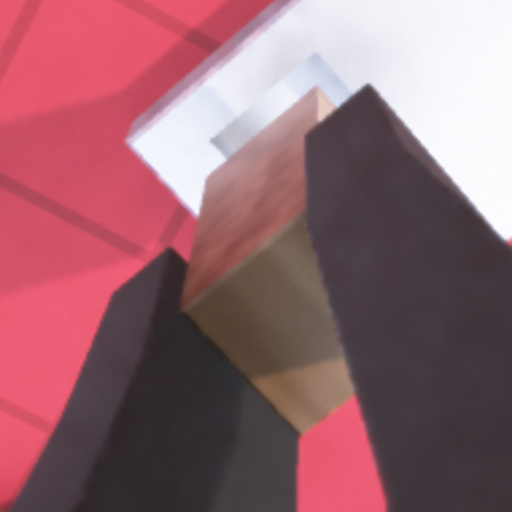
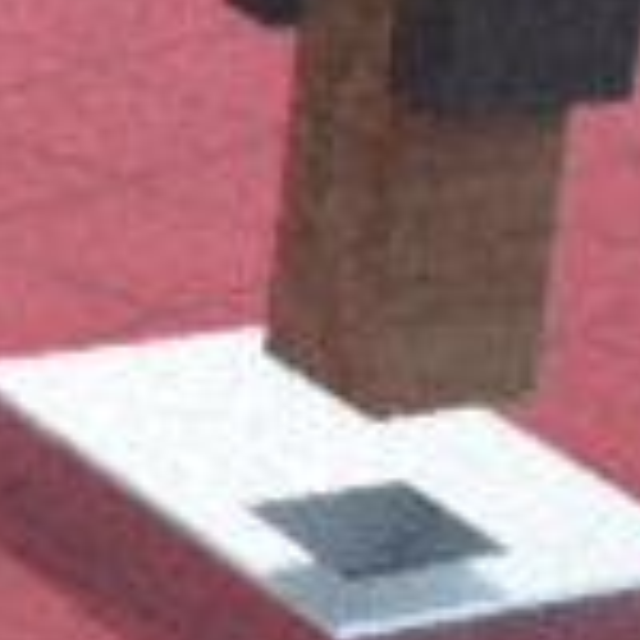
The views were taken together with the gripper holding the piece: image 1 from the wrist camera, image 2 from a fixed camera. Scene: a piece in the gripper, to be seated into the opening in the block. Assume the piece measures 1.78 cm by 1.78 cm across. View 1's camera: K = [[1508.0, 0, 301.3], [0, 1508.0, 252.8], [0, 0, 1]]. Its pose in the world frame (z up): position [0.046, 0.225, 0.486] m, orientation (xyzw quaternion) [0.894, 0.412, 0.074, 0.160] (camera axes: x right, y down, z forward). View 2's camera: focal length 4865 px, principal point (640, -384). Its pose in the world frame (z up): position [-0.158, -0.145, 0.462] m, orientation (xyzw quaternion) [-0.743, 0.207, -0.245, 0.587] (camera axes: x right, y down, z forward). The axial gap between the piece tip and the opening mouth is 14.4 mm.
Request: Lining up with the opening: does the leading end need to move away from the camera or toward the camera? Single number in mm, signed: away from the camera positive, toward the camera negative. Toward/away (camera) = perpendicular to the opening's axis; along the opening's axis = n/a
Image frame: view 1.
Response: -0.3
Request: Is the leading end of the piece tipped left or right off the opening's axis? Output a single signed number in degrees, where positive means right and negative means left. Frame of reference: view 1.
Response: 0
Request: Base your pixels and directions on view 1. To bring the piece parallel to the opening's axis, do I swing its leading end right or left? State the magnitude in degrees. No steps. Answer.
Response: 0 degrees
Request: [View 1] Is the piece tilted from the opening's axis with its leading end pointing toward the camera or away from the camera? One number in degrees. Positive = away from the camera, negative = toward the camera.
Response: 0
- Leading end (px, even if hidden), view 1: (308, 183)
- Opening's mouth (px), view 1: (307, 148)
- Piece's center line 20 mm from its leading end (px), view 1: (309, 237)
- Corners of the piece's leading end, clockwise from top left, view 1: (211, 175), (316, 88), (404, 190), (300, 273)
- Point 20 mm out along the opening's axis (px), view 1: (308, 195)
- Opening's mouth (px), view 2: (376, 528)
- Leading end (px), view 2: (397, 379)
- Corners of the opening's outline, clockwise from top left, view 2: (237, 504), (403, 479), (517, 552), (348, 581)
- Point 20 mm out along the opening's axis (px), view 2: (401, 319)
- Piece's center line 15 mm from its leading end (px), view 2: (415, 220)
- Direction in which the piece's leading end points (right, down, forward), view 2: [-0.12, 0.97, 0.19]
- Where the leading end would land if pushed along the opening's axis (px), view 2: (379, 529)
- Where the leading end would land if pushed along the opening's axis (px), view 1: (307, 150)
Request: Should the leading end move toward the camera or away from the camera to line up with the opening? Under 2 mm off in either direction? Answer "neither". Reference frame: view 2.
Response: neither
